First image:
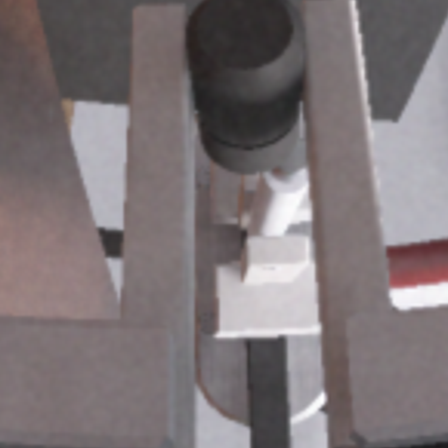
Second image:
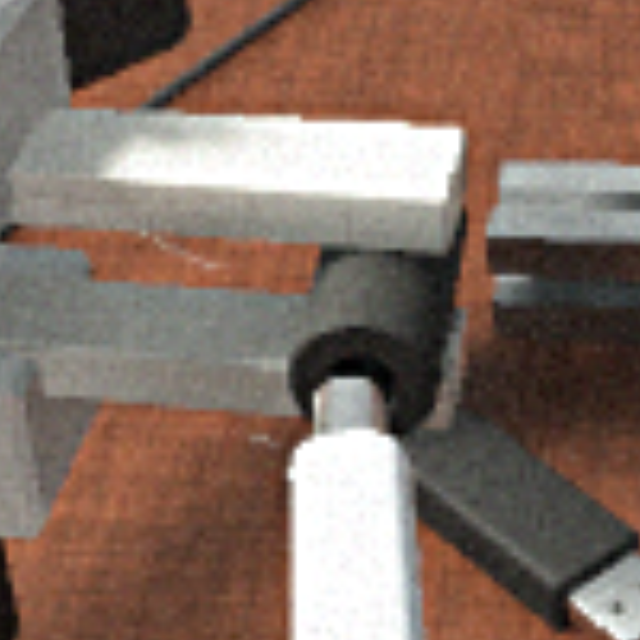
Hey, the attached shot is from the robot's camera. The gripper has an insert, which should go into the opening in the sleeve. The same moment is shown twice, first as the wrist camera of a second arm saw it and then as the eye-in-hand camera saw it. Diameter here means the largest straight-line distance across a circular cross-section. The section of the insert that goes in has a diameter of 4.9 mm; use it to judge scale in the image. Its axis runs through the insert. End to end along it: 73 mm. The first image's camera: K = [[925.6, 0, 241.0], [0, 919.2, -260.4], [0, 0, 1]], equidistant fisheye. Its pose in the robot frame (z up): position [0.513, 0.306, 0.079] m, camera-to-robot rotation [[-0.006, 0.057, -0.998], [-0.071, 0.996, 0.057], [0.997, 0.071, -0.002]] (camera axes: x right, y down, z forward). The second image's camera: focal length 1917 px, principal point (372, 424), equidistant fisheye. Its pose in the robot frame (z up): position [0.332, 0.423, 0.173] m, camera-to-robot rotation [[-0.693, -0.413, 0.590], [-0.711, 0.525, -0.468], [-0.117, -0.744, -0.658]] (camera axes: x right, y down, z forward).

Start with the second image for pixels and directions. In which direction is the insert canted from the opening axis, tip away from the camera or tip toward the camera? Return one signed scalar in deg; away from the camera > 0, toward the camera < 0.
-0.4
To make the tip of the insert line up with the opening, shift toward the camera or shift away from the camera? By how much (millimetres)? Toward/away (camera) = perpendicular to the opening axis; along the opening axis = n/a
Away, 5.1 mm
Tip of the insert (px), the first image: (291, 154)
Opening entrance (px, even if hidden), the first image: (249, 131)
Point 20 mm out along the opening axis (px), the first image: (251, 189)
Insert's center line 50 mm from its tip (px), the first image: (269, 215)
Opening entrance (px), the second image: (361, 385)
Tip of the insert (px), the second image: (348, 403)
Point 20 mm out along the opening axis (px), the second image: (320, 567)
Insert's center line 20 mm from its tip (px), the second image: (358, 614)
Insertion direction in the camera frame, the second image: [0.13, -0.61, 0.78]
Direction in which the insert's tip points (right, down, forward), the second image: [-0.04, -0.65, 0.76]
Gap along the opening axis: 8.8 mm
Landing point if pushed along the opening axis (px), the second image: (366, 329)
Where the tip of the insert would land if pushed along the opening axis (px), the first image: (293, 125)
